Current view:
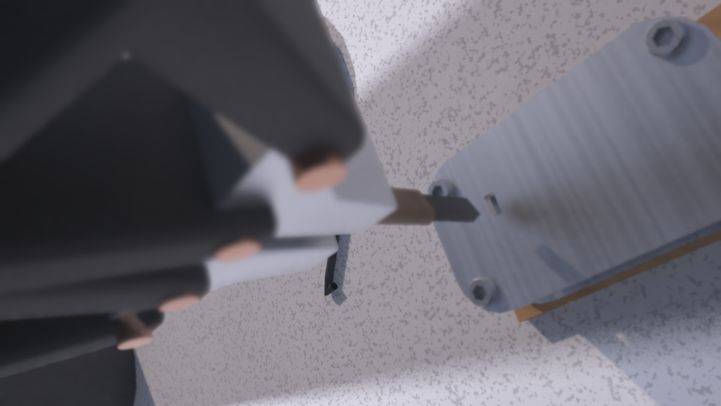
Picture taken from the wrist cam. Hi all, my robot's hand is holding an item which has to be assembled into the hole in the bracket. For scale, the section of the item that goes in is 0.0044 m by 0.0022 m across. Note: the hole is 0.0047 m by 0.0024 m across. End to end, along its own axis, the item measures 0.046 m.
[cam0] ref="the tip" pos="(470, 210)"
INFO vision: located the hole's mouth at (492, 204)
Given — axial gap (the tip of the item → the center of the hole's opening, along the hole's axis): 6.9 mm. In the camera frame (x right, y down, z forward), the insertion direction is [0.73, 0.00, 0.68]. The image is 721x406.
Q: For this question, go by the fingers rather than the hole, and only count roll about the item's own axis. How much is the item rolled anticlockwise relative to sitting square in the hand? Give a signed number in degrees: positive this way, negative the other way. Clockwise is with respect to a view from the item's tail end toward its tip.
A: 18
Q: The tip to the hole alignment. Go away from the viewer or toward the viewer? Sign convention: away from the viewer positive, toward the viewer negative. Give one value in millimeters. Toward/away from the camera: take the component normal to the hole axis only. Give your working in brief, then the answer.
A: Tip at (470, 210), hole at (492, 204)
Gap along the axis ≈ 6.9 mm
Pushed straight in, it lands at (491, 209)
Its miss has a component of 1.8 px away from the viewer
Scale that way ≈ 4.31 px/mm
Offset = 1.8 / 4.31 = 0.4 mm
Answer: -0.4
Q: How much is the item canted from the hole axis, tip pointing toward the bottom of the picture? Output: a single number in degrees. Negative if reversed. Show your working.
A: Tip at (470, 210)
20 mm back along its center line: (404, 206)
If it were straight, that would be at (398, 210)
The difference has a component of 4.6 px toward the top of the picture
At about 6.06 px/mm, that's 4.6 / 6.06 = 0.8 mm
Its tail end leans asin(0.8 / 20) = 2° that way, so its tip points toward the bottom of the picture
Answer: 2
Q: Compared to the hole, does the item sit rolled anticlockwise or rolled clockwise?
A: Anticlockwise
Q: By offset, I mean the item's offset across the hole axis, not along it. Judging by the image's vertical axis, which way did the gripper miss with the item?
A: Down
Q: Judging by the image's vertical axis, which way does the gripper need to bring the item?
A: Up
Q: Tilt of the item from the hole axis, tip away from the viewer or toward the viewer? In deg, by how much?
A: Away, 4°
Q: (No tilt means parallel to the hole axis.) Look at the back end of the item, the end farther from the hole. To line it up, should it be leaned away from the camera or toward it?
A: Away
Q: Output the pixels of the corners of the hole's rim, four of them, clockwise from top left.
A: (483, 197), (492, 191), (502, 212), (492, 218)
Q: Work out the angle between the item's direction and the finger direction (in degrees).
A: 4°
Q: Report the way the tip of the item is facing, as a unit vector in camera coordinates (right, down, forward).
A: [0.69, 0.04, 0.73]
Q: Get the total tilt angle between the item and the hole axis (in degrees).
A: 4°
